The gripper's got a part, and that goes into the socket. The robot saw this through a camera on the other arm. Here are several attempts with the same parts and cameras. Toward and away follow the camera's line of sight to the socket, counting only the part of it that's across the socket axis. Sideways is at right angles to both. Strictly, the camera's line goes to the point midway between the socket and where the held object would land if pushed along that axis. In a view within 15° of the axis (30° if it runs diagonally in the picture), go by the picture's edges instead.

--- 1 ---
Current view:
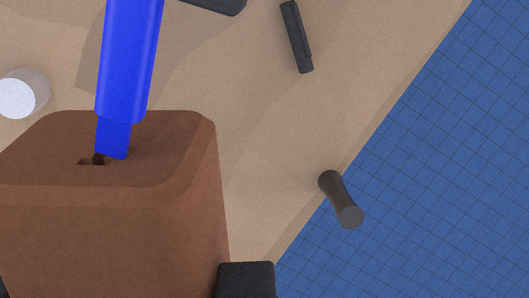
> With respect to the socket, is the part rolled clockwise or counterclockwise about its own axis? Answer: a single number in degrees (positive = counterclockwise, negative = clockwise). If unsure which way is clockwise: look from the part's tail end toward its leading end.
-1.7
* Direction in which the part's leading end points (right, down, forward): [-0.26, 0.84, 0.47]

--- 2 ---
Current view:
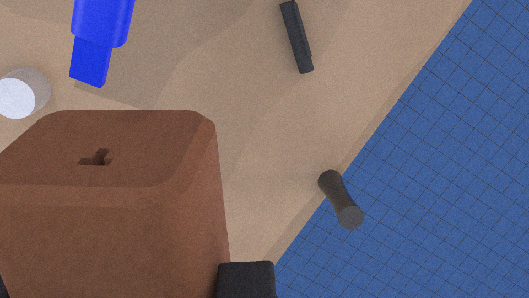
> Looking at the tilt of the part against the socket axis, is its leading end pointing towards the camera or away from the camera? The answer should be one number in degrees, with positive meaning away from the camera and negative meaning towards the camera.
+12.7
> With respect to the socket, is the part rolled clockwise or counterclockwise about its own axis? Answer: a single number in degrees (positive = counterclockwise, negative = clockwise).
+0.3
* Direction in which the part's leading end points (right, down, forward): [-0.34, 0.78, 0.52]

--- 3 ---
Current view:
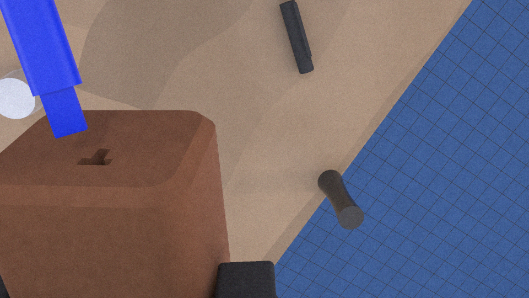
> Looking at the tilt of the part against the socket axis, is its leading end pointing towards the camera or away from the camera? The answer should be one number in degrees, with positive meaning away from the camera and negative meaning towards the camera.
-18.3
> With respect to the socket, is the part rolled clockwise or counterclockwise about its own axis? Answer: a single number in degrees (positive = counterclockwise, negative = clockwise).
+22.5
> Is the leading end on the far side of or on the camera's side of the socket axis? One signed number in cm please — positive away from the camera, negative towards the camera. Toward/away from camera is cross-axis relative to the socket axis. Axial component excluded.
+0.14
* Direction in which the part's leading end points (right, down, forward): [0.25, 0.94, 0.24]

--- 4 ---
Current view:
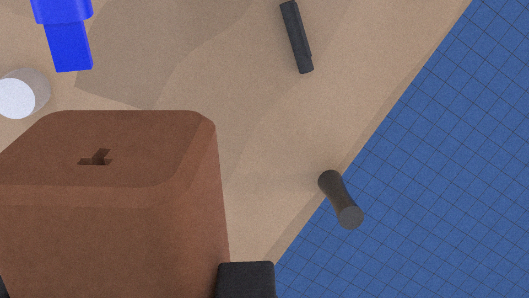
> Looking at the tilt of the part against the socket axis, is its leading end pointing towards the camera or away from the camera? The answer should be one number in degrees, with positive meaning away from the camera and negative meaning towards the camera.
-0.1
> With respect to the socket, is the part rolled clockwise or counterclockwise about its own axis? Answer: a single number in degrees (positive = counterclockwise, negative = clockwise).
+14.7
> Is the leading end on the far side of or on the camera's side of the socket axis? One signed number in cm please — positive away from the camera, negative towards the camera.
-0.13
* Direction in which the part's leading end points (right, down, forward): [0.05, 0.87, 0.49]

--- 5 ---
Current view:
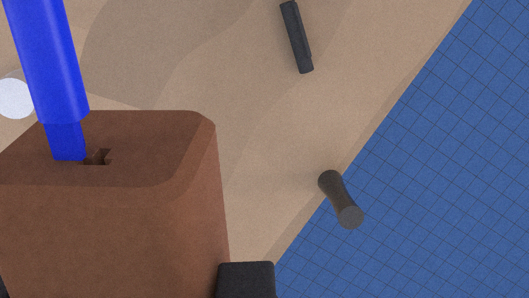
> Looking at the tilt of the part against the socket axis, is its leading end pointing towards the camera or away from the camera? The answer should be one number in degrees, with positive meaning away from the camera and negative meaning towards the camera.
0.0
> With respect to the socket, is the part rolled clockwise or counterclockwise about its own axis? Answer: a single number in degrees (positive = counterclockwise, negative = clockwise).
-0.9
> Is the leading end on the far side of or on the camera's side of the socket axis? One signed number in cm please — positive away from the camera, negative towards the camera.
+0.24
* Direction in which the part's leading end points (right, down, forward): [0.05, 0.87, 0.49]
